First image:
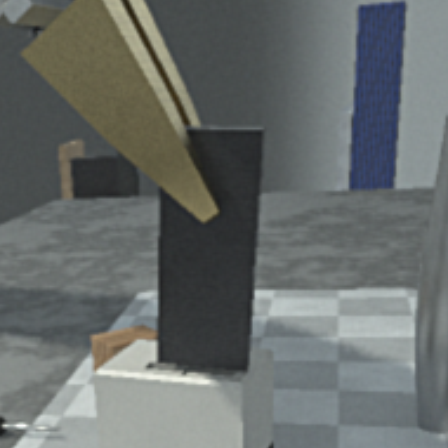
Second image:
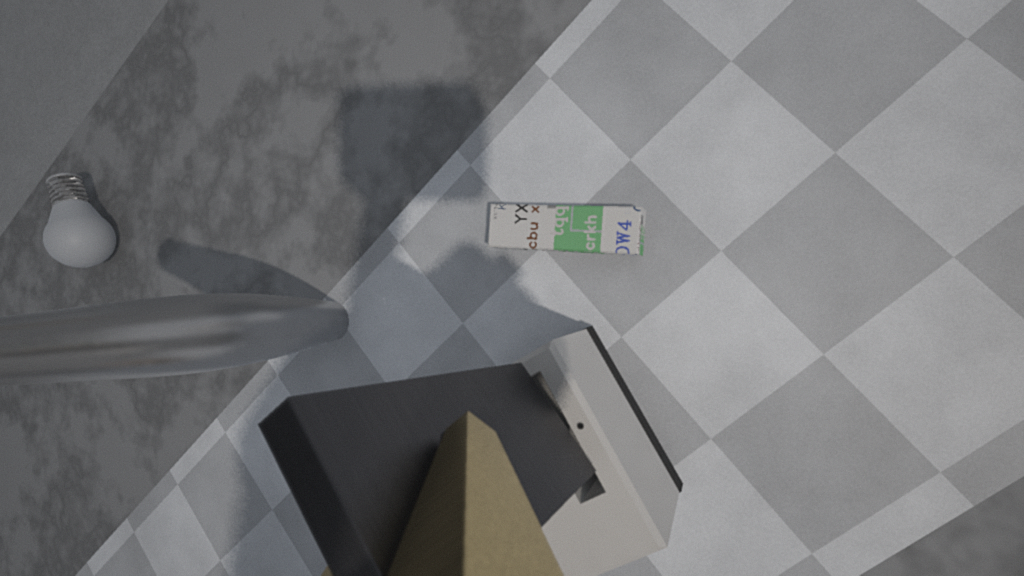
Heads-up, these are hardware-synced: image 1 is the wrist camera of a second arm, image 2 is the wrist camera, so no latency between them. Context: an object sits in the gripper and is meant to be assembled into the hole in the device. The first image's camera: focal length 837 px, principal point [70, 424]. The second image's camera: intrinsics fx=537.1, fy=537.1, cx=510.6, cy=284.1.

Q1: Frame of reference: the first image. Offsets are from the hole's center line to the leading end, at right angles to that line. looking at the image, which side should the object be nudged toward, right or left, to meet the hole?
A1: left
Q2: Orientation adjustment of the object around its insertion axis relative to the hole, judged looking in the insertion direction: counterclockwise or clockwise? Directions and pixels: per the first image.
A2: clockwise
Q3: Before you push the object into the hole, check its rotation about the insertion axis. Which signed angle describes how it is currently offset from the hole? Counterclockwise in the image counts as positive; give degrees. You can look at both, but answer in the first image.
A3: +8.5°
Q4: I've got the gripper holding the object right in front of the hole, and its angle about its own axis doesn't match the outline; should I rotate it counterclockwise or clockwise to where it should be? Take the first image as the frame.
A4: Rotate it 8.5° clockwise.
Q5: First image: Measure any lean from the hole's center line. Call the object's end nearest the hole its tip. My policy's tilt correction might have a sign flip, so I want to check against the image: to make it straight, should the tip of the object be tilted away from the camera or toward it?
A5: The tip should be tilted toward the camera.
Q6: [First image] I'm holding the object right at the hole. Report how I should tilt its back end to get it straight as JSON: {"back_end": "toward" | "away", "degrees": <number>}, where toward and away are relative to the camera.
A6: {"back_end": "away", "degrees": 3.1}
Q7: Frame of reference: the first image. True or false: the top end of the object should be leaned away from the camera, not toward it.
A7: True
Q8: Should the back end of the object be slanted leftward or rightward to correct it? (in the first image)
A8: It should be slanted leftward.
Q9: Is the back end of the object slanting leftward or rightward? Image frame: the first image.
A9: It slants rightward.
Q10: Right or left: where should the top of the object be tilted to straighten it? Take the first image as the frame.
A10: left
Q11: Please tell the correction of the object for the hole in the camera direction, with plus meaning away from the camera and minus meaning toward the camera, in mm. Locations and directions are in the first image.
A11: +2.0 mm
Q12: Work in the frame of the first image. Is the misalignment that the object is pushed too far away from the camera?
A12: No
